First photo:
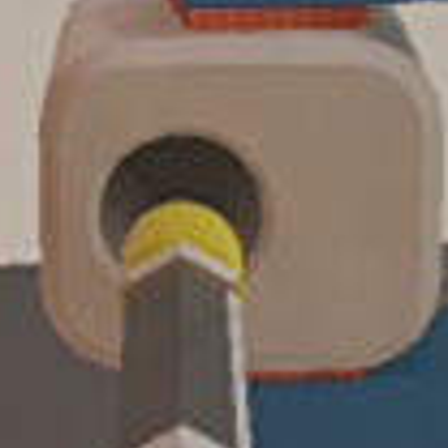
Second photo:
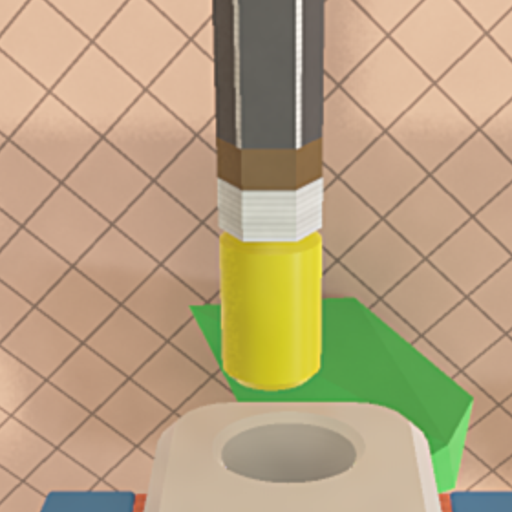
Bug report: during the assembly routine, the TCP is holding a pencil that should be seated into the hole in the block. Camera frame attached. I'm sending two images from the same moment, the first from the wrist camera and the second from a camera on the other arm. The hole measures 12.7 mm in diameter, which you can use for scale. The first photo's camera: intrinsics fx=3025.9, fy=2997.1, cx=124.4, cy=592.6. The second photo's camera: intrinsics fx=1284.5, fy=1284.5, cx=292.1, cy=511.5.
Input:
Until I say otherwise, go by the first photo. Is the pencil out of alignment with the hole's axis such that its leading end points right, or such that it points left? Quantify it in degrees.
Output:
0.0°
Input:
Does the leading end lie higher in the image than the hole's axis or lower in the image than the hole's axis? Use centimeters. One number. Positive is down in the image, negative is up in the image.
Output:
0.15
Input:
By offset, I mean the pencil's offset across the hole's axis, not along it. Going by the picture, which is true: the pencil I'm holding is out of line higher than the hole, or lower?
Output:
lower
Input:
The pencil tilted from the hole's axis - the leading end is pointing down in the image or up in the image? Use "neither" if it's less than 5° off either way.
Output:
neither
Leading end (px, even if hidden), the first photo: [181, 257]
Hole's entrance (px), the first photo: [181, 217]
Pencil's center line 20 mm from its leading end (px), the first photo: [181, 322]
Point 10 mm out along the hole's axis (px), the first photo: [181, 245]
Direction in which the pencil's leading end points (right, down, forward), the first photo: [0.02, -0.33, 0.94]
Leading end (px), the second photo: [271, 374]
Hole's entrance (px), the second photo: [288, 445]
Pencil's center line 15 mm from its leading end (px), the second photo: [270, 212]
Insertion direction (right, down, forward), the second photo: [0.00, 0.86, 0.51]
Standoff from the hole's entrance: 0.73 cm
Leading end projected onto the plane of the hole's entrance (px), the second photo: [272, 445]
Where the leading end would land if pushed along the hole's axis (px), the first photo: [181, 236]
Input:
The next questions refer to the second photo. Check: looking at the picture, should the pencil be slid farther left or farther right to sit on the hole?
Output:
Farther right
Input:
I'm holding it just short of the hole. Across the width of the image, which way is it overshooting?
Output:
To the left.
